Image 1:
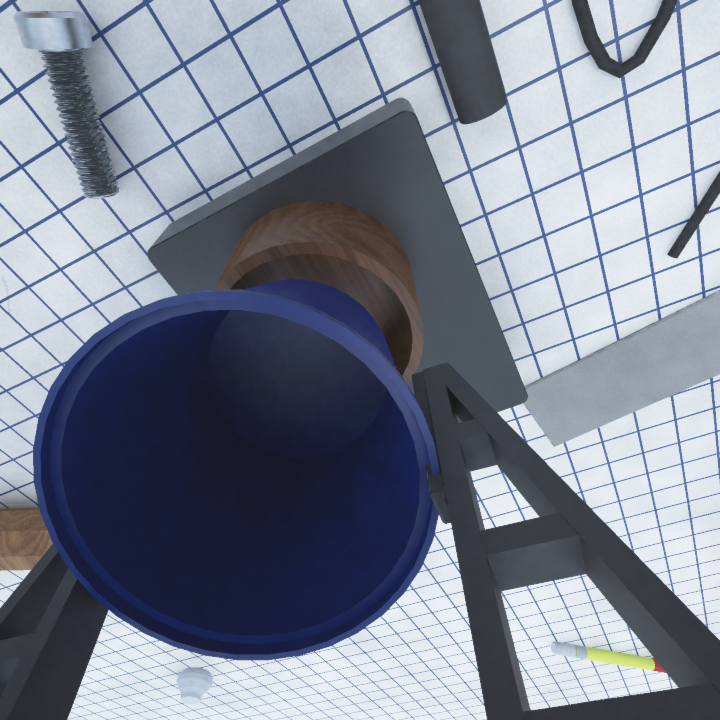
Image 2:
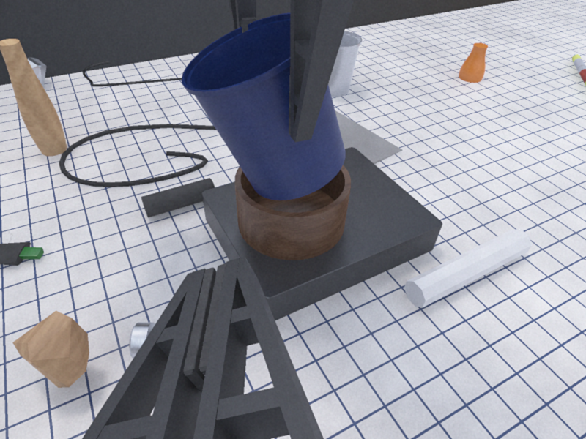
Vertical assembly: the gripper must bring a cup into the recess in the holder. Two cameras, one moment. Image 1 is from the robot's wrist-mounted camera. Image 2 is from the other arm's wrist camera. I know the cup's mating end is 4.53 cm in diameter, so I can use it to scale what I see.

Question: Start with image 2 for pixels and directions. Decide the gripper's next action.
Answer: Tilt the cup's tail end 21° right and 3° farther from the camera, pivoting on its leading end. Shift the cup 2 mm left and 3 mm farther from the camera. Then guide it straight in.
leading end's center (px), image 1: (298, 373)
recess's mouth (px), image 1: (314, 345)
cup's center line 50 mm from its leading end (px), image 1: (247, 472)
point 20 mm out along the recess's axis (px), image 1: (308, 395)
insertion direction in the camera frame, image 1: [0.00, -0.59, 0.81]
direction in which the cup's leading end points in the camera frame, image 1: [0.03, -0.26, 0.97]
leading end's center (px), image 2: (297, 164)
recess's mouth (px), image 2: (292, 177)
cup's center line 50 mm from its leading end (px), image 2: (253, 65)
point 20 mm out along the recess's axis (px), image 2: (294, 142)
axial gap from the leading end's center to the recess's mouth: 10 mm
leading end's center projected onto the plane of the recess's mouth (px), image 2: (296, 182)
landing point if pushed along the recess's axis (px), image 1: (302, 349)

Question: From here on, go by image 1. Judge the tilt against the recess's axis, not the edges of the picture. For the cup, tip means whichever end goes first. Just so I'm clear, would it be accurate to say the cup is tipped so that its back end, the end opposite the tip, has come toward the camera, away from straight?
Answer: Yes
